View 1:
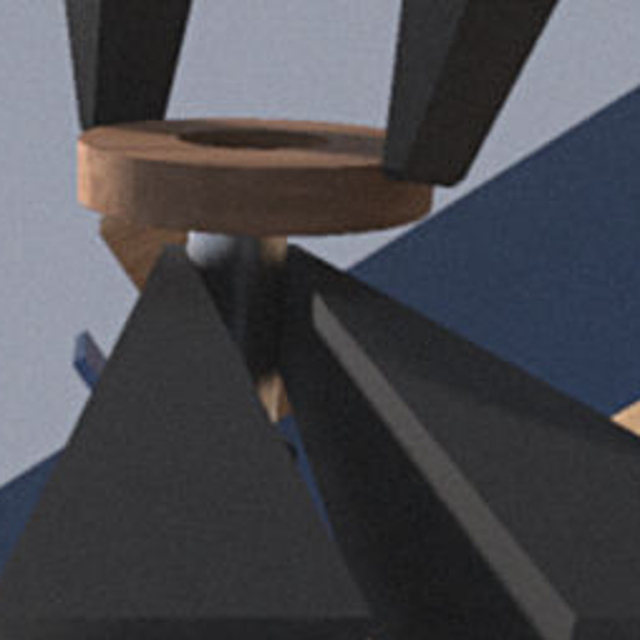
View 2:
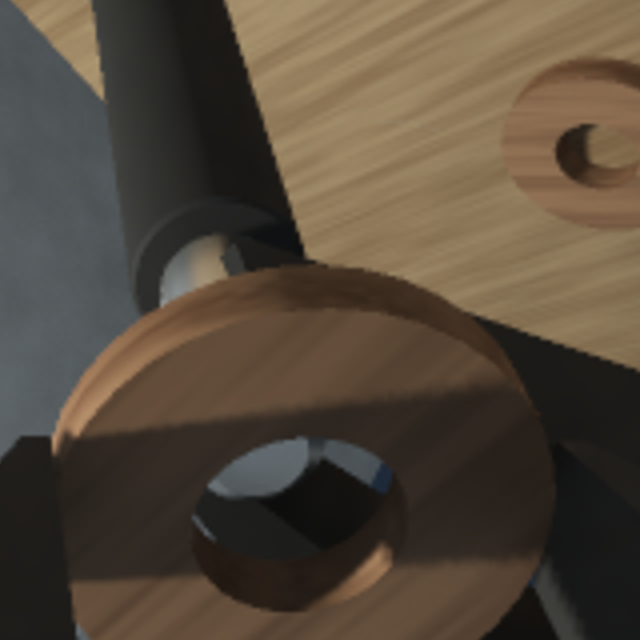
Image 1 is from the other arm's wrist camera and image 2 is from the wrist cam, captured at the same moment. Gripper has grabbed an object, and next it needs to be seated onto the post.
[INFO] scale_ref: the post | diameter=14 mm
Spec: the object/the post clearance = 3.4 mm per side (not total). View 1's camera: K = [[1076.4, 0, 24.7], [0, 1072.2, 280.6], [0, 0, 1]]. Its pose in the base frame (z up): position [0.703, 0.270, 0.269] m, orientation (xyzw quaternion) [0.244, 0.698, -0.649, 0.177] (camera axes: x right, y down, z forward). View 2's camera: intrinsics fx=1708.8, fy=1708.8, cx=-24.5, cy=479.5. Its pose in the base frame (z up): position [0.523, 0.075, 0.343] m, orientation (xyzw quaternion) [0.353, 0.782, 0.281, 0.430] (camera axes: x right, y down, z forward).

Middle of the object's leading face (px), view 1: (249, 199)
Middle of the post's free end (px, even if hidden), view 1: (239, 207)
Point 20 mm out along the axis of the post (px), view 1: (245, 66)
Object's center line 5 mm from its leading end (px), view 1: (251, 163)
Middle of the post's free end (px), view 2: (258, 455)
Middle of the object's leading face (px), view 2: (286, 477)
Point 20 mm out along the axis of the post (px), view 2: (286, 580)
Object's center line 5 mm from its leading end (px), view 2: (294, 506)
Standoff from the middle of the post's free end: 1.8 mm
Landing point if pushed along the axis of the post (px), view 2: (284, 467)
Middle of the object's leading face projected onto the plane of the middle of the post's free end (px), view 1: (248, 211)
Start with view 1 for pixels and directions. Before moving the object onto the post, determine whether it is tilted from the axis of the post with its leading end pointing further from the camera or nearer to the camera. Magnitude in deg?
0.0°
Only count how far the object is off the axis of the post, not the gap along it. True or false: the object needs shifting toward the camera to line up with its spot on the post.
False
